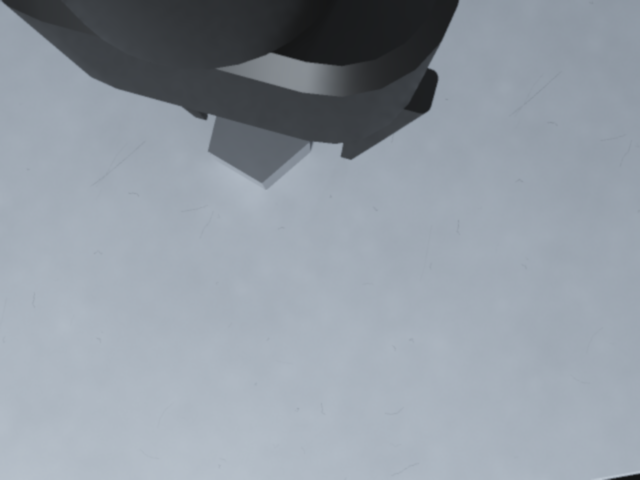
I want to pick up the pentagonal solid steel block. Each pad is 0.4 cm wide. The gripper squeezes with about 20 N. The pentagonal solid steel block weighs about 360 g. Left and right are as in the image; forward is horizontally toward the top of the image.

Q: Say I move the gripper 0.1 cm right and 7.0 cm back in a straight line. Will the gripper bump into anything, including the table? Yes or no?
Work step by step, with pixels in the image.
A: Path of the gripper's tip: (274, 136) to (275, 258)
Height above the table: 0.6 cm to 0.6 cm
Nothing is in the way.
Answer: No
